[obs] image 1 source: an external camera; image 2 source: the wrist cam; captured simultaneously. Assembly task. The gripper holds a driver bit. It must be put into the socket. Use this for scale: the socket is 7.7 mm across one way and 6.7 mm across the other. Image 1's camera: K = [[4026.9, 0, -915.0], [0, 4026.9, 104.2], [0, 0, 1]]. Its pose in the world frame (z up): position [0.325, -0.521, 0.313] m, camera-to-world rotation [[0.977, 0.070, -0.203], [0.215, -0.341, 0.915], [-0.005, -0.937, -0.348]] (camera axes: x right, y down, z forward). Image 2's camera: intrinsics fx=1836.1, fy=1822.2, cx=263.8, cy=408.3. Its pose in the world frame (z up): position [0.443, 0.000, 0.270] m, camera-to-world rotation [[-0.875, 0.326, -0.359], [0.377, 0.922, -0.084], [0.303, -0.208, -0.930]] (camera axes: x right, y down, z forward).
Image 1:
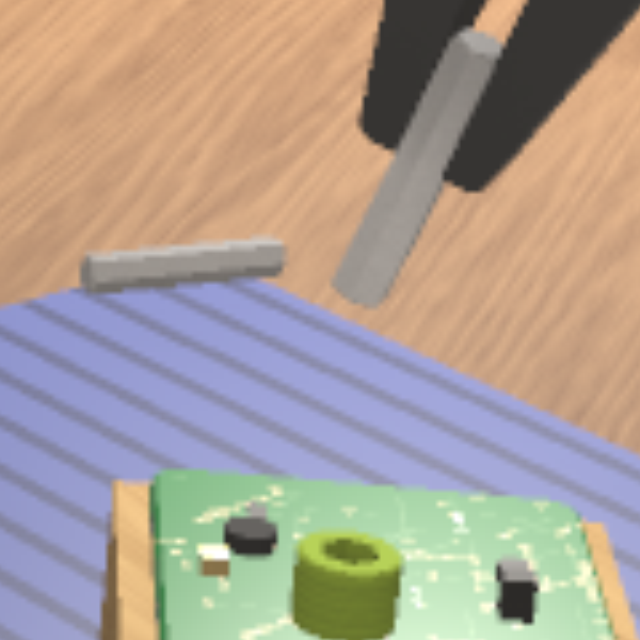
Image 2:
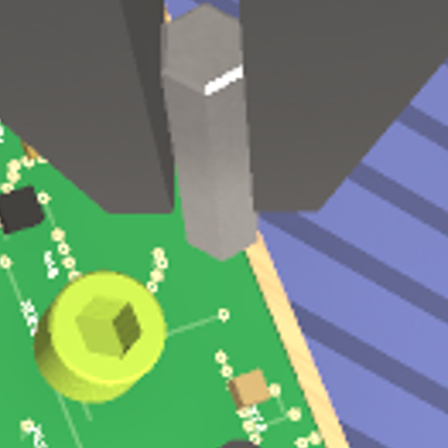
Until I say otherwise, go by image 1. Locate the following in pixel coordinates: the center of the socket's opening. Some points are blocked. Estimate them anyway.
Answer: (349, 551)

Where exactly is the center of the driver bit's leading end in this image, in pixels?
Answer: (357, 292)

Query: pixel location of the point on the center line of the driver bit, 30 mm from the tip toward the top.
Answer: (455, 97)

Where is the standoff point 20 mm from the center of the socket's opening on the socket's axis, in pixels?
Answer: (366, 409)

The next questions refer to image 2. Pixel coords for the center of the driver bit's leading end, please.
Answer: (222, 225)

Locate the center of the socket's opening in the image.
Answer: (108, 326)

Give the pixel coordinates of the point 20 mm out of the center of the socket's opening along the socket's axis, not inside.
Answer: (153, 276)

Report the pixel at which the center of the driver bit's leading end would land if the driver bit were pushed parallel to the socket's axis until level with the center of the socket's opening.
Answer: (131, 322)

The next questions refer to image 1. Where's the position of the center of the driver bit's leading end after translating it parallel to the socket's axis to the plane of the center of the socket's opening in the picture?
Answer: (328, 548)

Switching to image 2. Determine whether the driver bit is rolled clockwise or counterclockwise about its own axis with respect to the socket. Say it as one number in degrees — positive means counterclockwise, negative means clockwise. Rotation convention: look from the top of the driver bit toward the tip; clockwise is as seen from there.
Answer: -23

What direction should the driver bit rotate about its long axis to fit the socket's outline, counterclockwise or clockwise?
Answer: counterclockwise

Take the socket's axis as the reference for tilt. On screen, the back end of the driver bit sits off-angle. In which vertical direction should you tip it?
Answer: Down

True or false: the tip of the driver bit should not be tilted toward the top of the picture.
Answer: False

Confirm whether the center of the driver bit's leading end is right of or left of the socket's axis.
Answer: right

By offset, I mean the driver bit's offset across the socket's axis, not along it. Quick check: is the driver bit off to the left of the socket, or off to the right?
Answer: It's off to the right.

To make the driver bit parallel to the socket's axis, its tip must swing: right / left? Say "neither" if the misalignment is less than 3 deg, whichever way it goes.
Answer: left

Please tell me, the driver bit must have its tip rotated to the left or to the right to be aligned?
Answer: To the left.

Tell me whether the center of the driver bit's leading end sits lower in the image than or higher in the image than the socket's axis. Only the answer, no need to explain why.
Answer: higher

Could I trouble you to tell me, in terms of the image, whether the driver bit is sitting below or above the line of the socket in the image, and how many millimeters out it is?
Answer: Above, 0.7 mm
